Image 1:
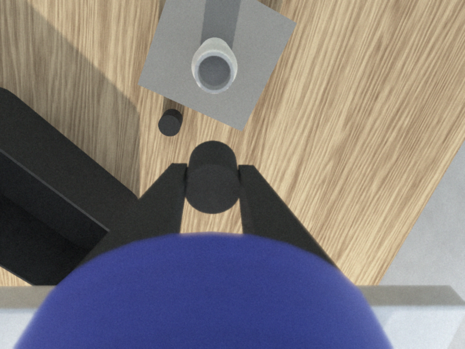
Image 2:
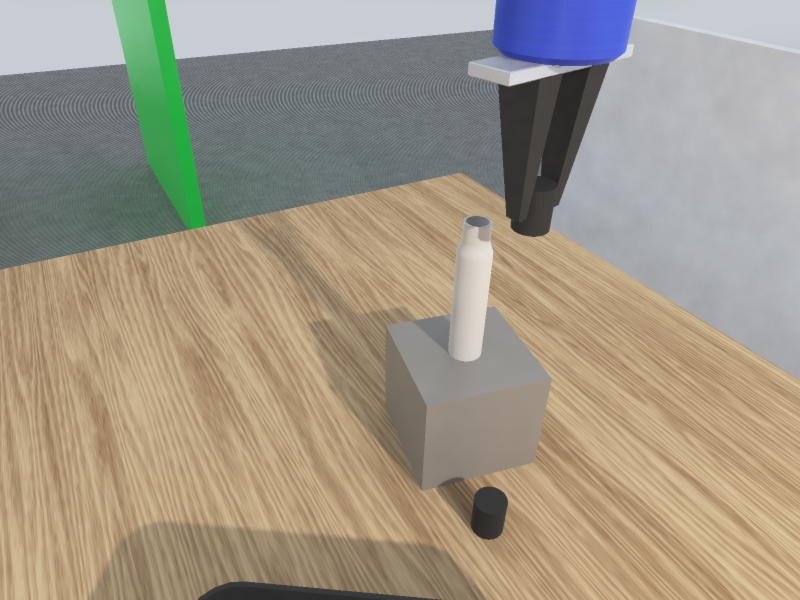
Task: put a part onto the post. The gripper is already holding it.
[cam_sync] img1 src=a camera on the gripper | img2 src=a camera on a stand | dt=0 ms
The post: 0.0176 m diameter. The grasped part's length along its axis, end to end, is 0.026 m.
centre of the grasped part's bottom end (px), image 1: x=213, y=162
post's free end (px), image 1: x=214, y=73
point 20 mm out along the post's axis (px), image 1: x=214, y=80
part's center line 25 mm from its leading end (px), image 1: x=212, y=188
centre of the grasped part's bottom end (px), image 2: x=529, y=227
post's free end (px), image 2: x=477, y=221
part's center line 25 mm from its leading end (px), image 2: x=536, y=185
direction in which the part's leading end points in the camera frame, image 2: [-0.02, 0.82, 0.57]
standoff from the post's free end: 10.7 mm
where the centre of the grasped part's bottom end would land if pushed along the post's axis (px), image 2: x=527, y=244
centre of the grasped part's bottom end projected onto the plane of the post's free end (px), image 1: x=213, y=153
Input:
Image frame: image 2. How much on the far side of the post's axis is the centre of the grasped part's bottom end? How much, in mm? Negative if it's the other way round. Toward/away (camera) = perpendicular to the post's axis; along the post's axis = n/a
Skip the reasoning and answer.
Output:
-22.9
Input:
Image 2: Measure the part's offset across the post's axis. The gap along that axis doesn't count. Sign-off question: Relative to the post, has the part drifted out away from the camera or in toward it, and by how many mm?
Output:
In toward the camera, 22.9 mm
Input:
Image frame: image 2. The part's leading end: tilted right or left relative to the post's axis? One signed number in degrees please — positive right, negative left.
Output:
0
